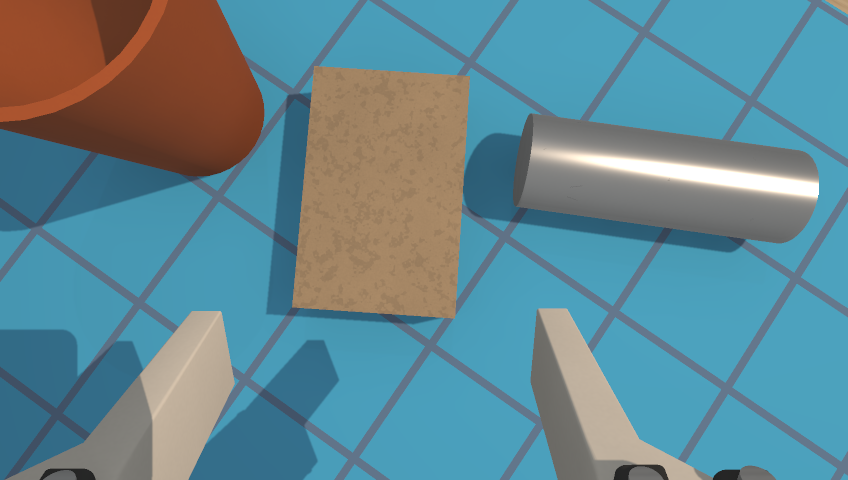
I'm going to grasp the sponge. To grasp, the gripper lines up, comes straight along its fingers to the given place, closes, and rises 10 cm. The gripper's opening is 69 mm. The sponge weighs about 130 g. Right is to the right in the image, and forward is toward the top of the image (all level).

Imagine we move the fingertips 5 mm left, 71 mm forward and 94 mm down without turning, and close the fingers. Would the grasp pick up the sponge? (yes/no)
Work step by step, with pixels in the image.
Open fingertips: (303, 150) and (471, 149)
Their height above the table: 18 mm
Way in: clear.
The fingers overlap it by 16 mm from their tips.
Width at the pads: 63 mm
Once gripped, the pads press on it about 5° from head-on.
Weight: about 130 g
Center of mass: (385, 195)
The pads can hold that.
Answer: yes

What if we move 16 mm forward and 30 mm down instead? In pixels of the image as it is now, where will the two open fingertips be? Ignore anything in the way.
(268, 281) and (511, 279)

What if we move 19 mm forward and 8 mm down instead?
(243, 265) and (525, 263)
